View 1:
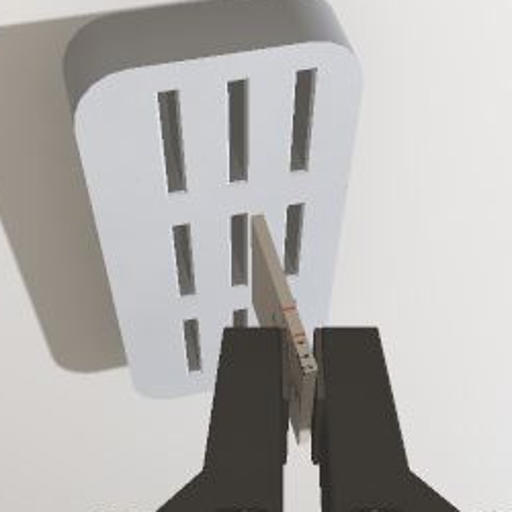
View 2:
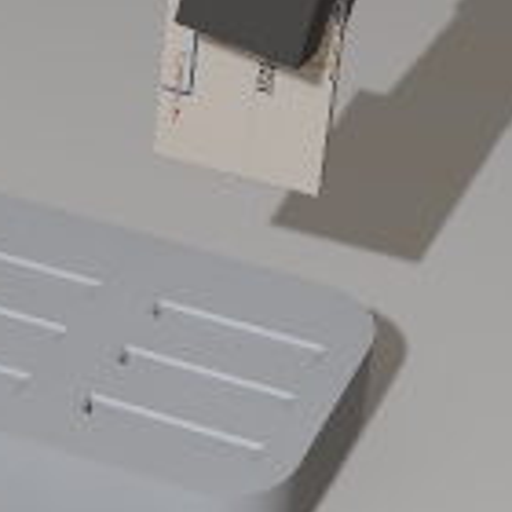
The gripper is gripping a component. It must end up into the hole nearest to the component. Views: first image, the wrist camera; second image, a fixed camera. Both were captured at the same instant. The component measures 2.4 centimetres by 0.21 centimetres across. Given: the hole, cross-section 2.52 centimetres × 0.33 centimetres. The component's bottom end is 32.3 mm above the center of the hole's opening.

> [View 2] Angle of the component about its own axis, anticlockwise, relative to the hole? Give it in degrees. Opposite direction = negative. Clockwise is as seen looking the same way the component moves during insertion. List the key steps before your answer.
Across its leading end, its midline runs from (156, 151) to (320, 194)
Matched to the hole, that would run from (156, 150) to (319, 194)
So it's rolled about 1° anticlockwise
Final answer: 1

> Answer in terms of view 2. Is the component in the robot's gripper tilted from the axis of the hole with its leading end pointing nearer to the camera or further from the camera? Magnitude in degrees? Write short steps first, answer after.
Leading end at (237, 172)
10 mm back along its center line: (244, 110)
If it were straight, that would be at (244, 110)
The difference has a component of 0.0 px further from the camera
At about 3.71 px/mm, that's 0.0 / 3.71 = 0.0 mm
Its tail end leans asin(0.0 / 10) = 0° that way
Final answer: 0 deg

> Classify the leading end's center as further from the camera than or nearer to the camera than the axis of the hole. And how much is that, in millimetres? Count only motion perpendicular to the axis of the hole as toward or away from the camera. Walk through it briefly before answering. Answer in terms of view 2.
View 2: leading end at (237, 172), hole at (204, 377)
View 1: leading end at (257, 261), hole at (237, 136)
Let g be the gap along the axis, d the offset away from view 2's camera, and s the offset to the right in view 2
s ≈ 1.3 mm
In view 2 it looks 28.7 mm out along the axis: 0.81 g + 0.58 d = 28.7
In view 1 it looks -4.2 mm across the axis (right is positive): -1.0 d - 0.03 s = -4.2
Solving: g = 32.5 mm, d = 4.2 mm
Final answer: Further, 4.2 mm
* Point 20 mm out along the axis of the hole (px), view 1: (262, 207)
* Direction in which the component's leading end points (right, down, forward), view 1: [-0.26, -0.84, 0.48]
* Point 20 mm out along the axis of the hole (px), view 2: (217, 261)
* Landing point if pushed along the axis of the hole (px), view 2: (215, 361)
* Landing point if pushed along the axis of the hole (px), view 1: (216, 139)
